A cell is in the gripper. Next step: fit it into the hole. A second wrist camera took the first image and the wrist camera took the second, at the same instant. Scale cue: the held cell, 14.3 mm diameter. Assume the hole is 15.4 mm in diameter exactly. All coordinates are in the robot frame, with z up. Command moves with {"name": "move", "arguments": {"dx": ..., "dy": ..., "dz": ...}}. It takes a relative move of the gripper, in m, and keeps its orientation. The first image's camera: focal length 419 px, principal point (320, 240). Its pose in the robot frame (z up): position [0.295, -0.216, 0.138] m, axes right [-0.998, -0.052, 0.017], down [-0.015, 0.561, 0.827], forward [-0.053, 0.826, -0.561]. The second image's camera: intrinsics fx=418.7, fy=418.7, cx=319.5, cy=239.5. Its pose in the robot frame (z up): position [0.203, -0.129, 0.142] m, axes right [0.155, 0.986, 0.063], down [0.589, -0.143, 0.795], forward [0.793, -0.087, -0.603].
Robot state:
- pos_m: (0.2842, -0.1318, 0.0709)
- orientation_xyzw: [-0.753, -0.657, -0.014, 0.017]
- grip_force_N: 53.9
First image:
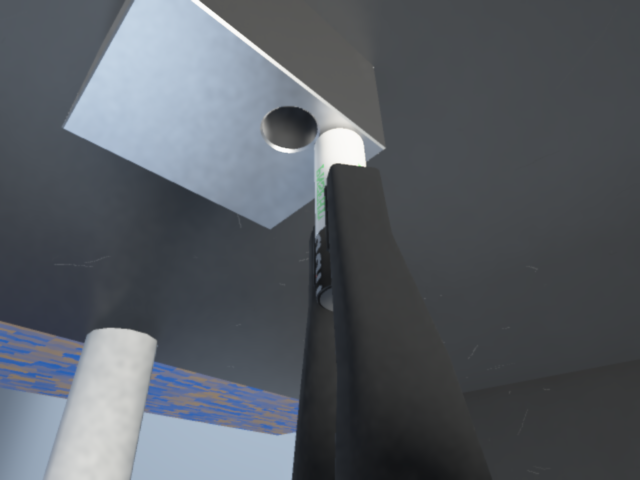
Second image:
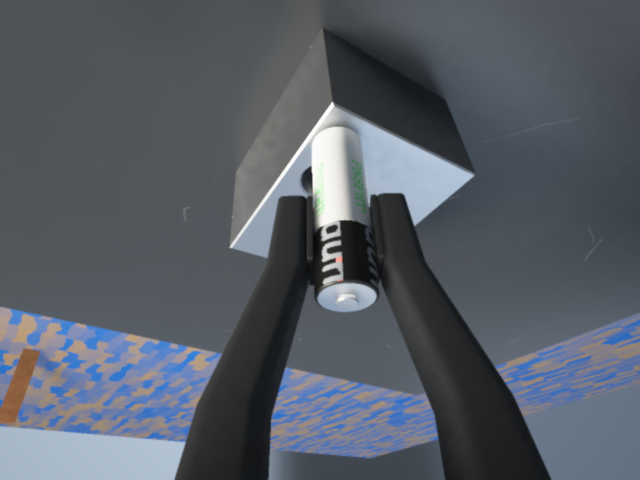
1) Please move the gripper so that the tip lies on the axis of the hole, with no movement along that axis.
{"name": "move", "arguments": {"dx": 0.0141, "dy": -0.0055, "dz": 0.0000}}
